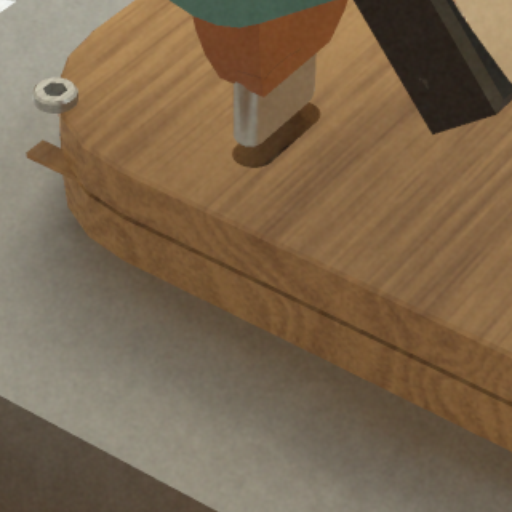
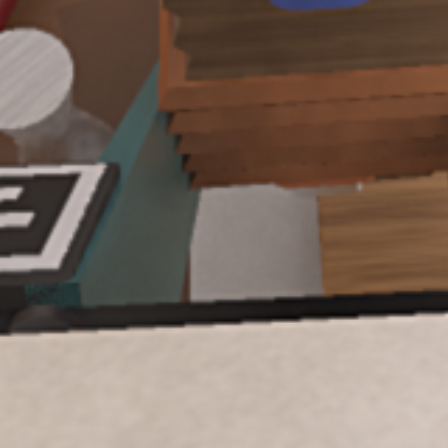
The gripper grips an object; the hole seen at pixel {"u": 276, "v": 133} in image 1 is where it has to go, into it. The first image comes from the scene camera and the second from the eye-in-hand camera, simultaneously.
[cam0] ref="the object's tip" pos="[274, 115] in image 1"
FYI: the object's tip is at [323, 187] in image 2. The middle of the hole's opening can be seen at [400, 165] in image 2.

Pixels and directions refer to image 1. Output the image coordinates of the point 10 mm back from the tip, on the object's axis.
[276, 38]

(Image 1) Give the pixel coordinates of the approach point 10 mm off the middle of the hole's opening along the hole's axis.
[278, 64]

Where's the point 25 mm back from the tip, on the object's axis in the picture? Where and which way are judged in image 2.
[321, 121]

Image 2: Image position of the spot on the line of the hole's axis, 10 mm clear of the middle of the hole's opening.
[403, 143]

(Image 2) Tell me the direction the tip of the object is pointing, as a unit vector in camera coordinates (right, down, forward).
[-0.03, 0.47, 0.88]

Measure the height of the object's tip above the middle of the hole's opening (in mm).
16.2

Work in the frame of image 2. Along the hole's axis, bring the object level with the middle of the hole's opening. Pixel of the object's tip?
[325, 220]

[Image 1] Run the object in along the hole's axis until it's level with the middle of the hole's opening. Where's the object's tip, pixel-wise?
[271, 232]

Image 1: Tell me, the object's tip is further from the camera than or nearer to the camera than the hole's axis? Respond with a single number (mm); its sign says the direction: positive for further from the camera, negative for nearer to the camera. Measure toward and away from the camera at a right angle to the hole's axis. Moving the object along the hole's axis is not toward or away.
-17.1

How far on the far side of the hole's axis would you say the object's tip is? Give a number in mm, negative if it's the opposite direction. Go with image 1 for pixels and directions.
-17.1

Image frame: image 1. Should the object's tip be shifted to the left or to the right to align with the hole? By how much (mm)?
0.3 mm right

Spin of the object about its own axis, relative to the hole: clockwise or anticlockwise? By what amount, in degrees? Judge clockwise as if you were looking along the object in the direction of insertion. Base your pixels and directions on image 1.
0°
